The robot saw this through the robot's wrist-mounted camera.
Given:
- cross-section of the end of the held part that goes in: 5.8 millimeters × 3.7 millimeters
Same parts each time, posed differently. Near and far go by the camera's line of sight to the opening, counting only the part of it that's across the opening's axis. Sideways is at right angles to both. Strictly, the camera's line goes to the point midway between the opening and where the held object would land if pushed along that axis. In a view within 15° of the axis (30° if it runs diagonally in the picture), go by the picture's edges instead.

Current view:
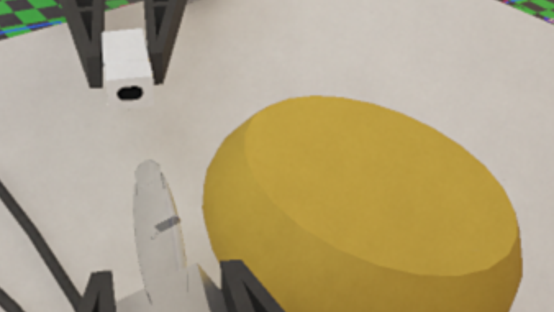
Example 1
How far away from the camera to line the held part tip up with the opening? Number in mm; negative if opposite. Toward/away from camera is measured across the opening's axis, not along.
-0.4
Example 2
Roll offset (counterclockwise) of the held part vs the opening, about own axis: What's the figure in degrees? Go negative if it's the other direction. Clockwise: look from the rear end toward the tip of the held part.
29
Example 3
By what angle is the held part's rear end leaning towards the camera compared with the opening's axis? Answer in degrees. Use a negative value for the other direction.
4
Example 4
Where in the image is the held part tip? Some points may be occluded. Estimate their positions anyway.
[146, 164]
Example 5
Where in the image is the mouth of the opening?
[130, 93]

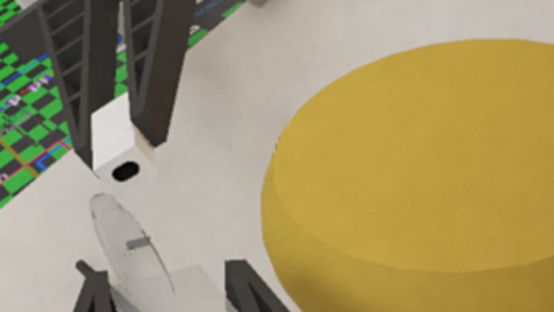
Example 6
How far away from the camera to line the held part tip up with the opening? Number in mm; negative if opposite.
-4.1
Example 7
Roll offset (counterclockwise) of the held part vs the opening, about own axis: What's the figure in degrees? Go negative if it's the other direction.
-31
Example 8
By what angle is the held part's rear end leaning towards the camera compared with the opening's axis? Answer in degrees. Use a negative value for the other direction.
10
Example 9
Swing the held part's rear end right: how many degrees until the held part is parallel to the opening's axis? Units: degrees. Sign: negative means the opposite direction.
-14
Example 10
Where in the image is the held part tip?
[99, 198]
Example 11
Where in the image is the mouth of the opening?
[125, 171]

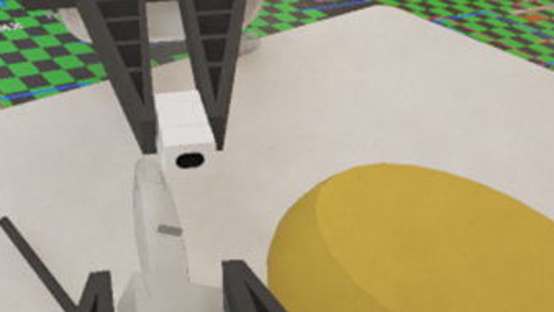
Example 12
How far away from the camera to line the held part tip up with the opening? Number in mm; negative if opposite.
6.8
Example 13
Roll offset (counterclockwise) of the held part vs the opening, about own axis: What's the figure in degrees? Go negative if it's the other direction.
-22
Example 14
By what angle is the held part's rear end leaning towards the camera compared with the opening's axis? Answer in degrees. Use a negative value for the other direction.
-2
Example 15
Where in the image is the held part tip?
[146, 161]
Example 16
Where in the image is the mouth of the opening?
[190, 160]

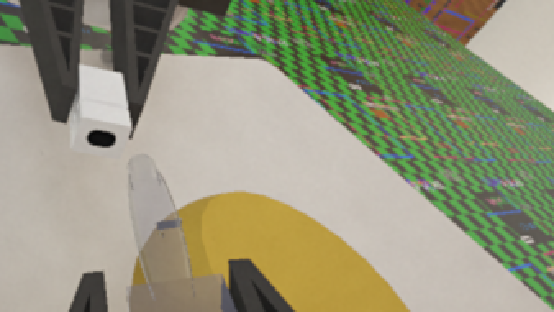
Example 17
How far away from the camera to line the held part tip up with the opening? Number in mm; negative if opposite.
-2.4
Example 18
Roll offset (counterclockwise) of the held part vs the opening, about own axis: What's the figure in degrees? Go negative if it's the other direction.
21
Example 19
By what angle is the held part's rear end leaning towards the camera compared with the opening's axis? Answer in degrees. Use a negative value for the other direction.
-2
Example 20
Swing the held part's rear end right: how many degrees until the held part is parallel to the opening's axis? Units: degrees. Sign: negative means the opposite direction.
-3
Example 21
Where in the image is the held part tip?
[139, 158]
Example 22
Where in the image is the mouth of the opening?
[101, 138]

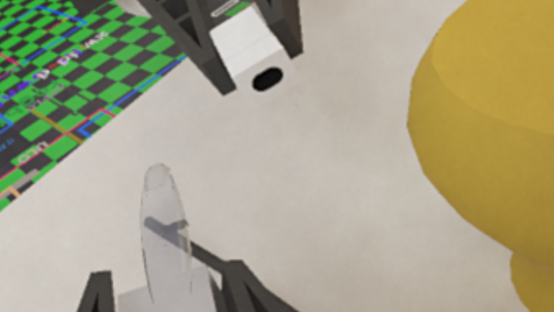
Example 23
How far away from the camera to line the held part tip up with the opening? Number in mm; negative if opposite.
-10.3
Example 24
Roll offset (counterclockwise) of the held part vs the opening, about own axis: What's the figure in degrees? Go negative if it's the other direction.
-7
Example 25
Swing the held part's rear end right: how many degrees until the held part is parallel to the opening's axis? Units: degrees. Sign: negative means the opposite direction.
4
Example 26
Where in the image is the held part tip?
[157, 168]
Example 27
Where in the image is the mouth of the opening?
[267, 79]

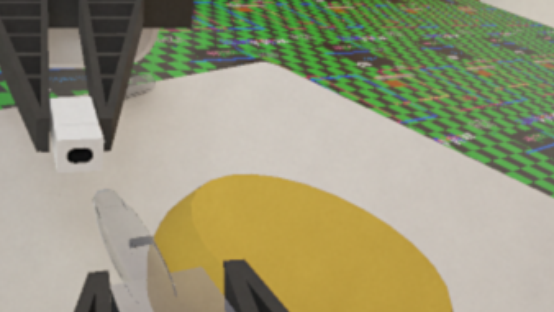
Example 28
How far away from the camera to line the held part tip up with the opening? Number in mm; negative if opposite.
0.4
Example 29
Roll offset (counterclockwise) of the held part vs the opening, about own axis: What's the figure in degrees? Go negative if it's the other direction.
5
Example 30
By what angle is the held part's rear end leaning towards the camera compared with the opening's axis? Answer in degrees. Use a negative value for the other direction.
4
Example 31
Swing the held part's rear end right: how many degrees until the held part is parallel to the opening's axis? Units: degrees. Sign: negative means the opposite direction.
-7
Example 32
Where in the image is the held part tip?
[103, 193]
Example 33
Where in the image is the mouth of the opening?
[79, 155]
